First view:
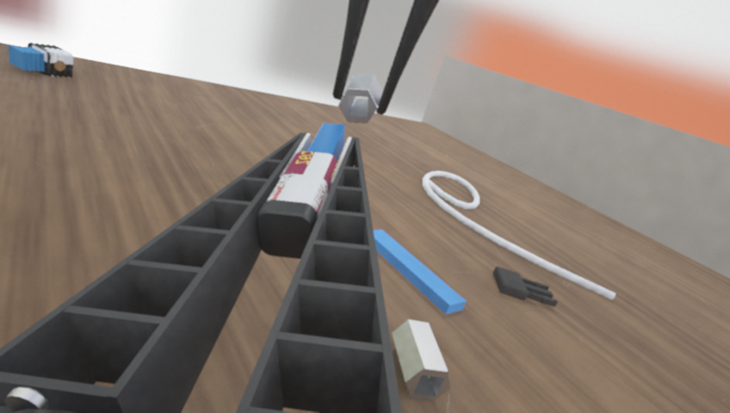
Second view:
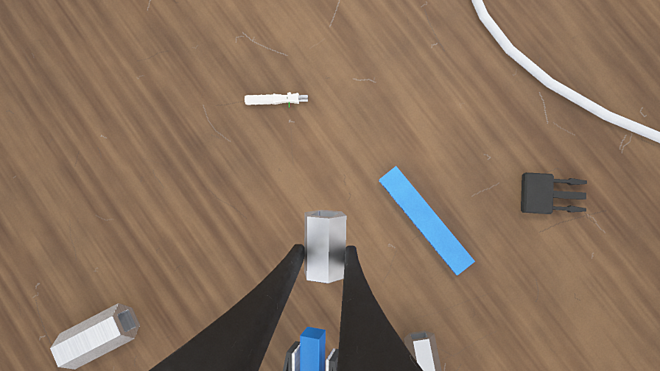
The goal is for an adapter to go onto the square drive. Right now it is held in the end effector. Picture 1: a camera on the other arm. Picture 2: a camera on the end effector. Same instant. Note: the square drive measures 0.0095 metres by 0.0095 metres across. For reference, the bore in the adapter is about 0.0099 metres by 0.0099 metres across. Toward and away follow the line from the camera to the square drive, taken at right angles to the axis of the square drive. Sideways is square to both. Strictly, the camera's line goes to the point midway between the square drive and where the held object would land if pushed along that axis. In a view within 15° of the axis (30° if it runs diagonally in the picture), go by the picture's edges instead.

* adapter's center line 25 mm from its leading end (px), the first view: (363, 91)
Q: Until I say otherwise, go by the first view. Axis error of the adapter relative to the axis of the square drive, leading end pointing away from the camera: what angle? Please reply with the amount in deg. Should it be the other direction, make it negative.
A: 0
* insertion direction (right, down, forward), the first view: [-0.12, 0.52, -0.85]
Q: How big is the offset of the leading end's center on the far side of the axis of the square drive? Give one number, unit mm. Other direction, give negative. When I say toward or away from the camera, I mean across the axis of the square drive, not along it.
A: -5
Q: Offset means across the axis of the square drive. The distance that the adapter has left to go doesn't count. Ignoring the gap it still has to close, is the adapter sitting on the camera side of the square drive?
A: Yes
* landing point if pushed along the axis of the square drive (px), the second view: (323, 338)
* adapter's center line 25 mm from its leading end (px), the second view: (325, 220)
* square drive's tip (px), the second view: (313, 332)
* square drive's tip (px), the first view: (333, 134)
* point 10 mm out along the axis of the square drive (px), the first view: (337, 125)
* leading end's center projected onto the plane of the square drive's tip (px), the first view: (348, 128)
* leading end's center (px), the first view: (357, 106)
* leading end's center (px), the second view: (324, 275)
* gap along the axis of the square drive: 30 mm
